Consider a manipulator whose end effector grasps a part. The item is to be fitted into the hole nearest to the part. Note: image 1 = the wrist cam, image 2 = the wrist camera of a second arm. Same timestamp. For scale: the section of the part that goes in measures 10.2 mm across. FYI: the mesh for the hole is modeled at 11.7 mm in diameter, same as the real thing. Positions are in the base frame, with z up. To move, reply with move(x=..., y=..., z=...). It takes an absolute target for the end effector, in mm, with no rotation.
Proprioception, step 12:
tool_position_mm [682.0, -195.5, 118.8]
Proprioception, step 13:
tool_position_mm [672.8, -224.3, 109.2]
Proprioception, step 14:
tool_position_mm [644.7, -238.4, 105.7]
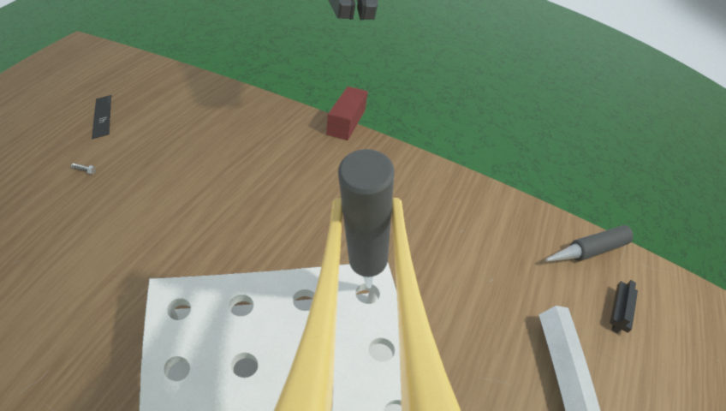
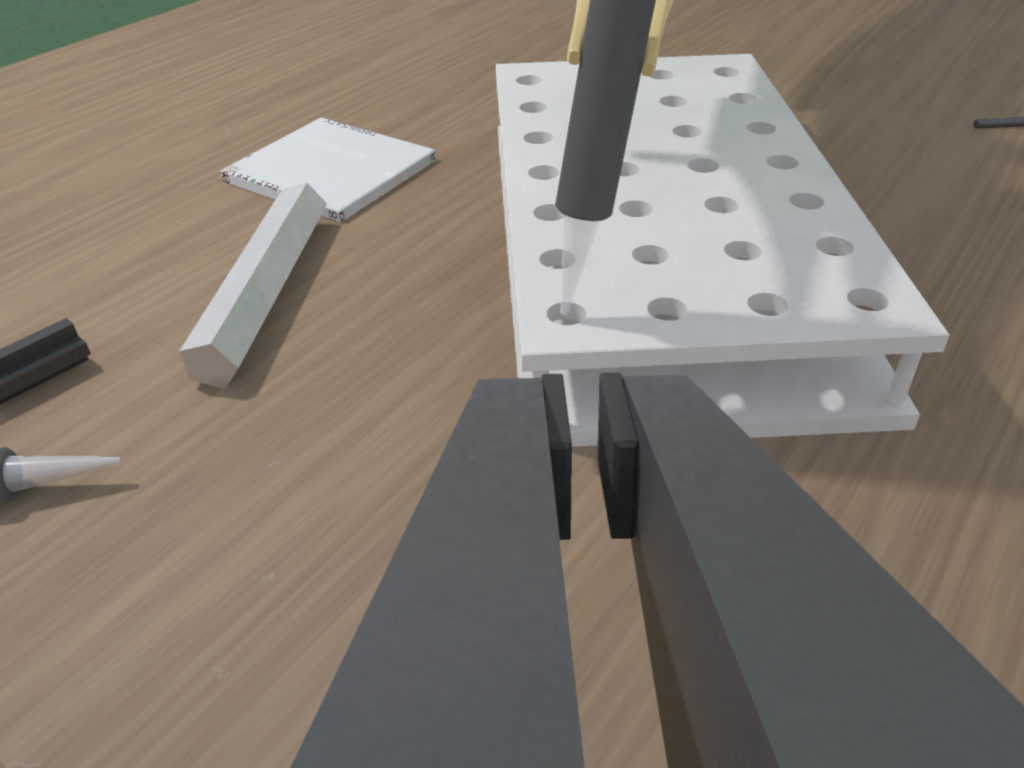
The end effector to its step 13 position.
move(x=672.8, y=-224.3, z=109.2)
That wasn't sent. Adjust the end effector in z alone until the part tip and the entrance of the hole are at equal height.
move(x=644.7, y=-238.4, z=103.7)
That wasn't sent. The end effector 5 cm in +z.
move(x=644.7, y=-238.4, z=155.7)
